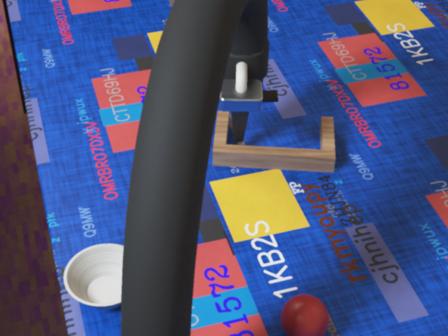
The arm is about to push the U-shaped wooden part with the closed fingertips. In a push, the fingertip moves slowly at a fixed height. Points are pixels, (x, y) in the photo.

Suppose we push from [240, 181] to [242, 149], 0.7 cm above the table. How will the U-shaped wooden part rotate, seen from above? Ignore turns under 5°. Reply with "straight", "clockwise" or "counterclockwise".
clockwise
